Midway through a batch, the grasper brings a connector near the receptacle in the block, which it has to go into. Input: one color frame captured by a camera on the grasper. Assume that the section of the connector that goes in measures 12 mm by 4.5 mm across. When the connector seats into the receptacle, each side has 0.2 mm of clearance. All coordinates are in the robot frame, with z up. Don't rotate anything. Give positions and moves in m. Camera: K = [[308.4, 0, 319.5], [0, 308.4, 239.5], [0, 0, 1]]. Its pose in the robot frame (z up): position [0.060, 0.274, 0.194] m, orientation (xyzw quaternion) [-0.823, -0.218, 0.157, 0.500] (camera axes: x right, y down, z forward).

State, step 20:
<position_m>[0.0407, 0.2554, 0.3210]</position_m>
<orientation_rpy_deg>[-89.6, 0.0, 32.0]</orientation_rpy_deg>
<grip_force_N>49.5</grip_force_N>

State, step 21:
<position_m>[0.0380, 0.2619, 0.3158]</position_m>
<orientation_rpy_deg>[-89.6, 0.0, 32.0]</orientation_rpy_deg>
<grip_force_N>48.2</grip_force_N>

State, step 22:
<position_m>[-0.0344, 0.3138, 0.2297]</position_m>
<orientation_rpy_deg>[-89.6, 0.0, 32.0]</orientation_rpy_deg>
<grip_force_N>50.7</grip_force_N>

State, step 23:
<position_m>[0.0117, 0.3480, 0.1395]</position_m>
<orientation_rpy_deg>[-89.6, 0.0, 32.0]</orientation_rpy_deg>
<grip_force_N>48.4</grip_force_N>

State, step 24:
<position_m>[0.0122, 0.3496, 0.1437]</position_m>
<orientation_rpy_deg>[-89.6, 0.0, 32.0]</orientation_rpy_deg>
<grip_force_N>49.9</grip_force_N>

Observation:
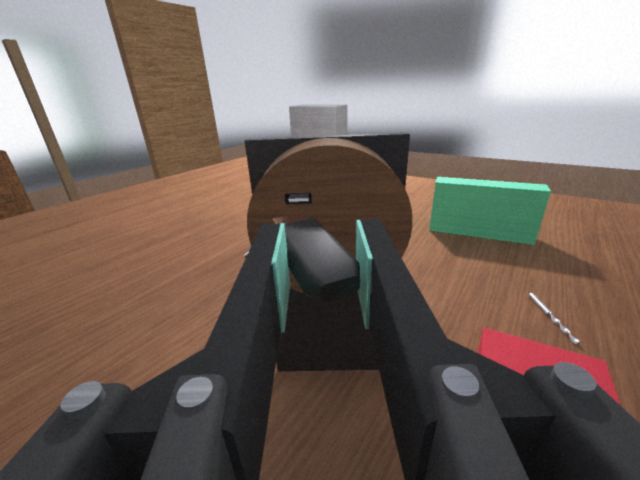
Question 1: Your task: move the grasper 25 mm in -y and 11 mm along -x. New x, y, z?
[0.0012, 0.3246, 0.1437]
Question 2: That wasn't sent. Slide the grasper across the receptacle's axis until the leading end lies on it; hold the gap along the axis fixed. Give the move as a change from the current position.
[0.0028, 0.0017, 0.0019]
